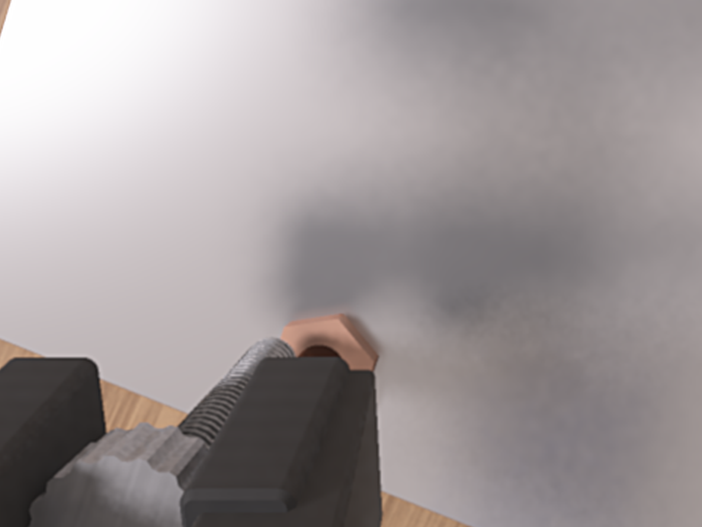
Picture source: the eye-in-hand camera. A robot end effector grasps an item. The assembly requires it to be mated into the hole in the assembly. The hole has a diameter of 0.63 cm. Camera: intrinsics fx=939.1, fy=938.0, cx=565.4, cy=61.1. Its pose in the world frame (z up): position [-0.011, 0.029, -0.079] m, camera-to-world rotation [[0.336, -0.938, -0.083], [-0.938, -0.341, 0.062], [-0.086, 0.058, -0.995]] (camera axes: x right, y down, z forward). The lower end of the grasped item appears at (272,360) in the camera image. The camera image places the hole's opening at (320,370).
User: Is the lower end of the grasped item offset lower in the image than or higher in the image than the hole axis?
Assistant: Higher
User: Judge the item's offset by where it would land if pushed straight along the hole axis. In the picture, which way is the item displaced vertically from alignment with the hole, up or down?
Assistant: Up
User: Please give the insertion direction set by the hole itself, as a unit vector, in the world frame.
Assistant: [0.00, 0.00, -1.00]
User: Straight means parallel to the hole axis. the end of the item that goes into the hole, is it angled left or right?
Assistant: left
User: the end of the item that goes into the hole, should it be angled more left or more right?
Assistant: right
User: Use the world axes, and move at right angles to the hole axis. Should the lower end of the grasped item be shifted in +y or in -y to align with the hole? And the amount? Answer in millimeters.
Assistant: -y, 5 mm
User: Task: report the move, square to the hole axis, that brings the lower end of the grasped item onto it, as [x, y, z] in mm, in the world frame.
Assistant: [-0.9, -4.9, 0.0]
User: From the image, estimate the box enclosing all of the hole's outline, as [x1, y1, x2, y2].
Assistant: [294, 344, 345, 396]
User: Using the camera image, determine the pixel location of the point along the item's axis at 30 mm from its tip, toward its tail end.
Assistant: (161,494)
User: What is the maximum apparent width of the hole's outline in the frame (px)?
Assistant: 53 px
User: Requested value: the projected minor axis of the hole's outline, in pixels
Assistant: 50 px
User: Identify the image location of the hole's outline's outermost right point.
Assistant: (345,371)
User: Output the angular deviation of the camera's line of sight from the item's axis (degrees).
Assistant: 26°
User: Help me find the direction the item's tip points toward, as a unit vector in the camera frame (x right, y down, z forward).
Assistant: [0.00, -0.06, 1.00]
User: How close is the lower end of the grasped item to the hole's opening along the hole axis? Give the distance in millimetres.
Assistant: 4 mm
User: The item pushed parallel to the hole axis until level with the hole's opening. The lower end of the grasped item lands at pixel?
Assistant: (284,349)
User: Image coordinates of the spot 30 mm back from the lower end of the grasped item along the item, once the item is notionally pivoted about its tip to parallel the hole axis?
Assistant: (131,494)
